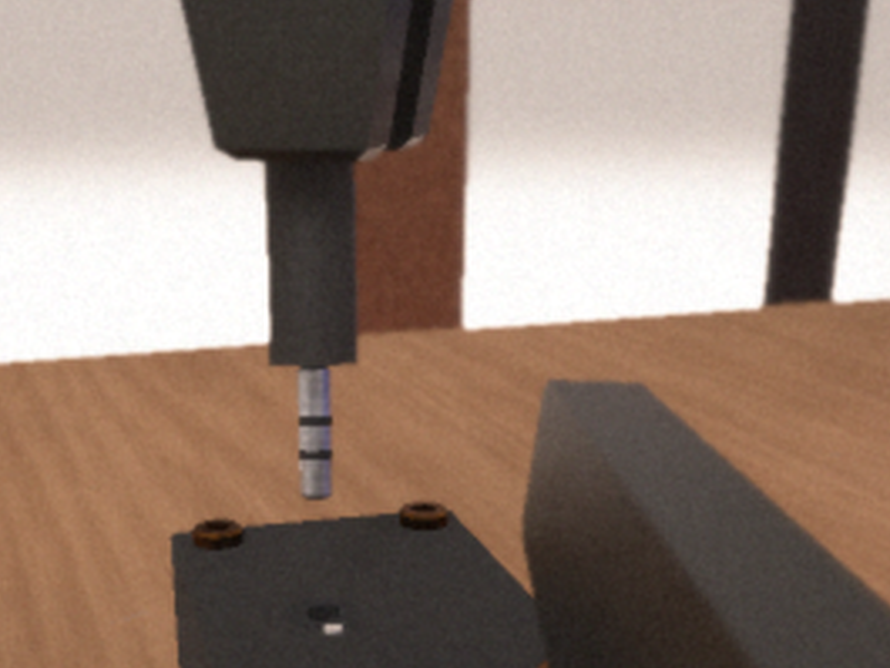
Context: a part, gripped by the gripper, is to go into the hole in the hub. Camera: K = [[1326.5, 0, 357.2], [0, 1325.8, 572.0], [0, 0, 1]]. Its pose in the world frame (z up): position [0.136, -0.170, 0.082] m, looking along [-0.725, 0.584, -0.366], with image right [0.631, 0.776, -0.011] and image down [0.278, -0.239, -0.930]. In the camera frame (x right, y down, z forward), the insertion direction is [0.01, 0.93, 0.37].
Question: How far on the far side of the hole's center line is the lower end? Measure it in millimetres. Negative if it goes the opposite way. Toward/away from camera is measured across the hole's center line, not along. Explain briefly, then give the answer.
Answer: Lower end at (317, 498), hole at (323, 613)
Gap along the axis ≈ 12.8 mm
Pushed straight in, it lands at (319, 609)
Its miss has a component of 4.0 px farther from the camera
Scale that way ≈ 3.61 px/mm
Offset = 4.0 / 3.61 = 1.1 mm
=> +1.1
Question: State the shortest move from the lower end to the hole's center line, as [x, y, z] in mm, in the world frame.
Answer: [1.1, -0.4, 0.0]
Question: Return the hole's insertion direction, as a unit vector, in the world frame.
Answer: [0.00, 0.00, -1.00]
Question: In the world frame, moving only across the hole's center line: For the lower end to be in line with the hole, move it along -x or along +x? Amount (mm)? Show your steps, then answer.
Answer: Move right ≈ 0.4 mm, along [0.60, 0.80, 0.00]
Move farther from the camera ≈ -1.1 mm, along [-0.80, 0.60, 0.00]
x: 0.4 × 0.6 + -1.1 × -0.8 = 1.1 mm
=> +x, 1.1 mm
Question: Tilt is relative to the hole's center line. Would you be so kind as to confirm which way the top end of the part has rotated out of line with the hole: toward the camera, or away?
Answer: Away
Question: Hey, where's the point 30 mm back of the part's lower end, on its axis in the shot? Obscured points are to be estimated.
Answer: (310, 205)
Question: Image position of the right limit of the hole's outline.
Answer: (342, 613)
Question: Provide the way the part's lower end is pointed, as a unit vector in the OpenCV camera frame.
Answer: [0.02, 0.98, 0.18]
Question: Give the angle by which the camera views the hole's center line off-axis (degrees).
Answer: 67 degrees
